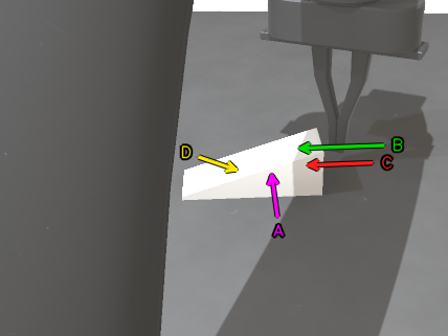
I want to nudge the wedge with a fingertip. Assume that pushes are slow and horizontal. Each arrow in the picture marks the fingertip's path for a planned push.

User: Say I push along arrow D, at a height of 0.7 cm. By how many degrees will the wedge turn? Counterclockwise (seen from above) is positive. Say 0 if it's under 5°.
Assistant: 16
